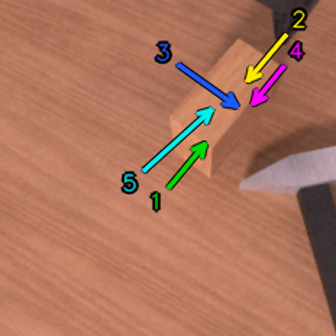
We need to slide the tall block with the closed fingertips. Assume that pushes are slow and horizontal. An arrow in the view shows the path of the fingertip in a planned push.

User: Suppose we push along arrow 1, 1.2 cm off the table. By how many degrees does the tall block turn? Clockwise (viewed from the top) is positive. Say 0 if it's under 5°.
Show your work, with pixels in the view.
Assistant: The push goes from [169, 187] to [204, 144].
In the view, it goes mostly up.
The center of mass is at [224, 111]. Projected to the push's height, it's at [222, 122].
The push's line passes through the center of mass.
Pushing up, through the center of mass, slides it with almost no turn.
Answer: 0
